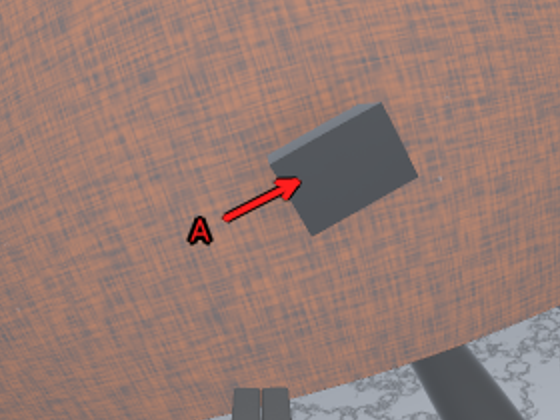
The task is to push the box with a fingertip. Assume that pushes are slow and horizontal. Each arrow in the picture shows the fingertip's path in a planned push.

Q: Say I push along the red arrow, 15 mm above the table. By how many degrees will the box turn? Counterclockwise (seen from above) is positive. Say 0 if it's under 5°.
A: 0
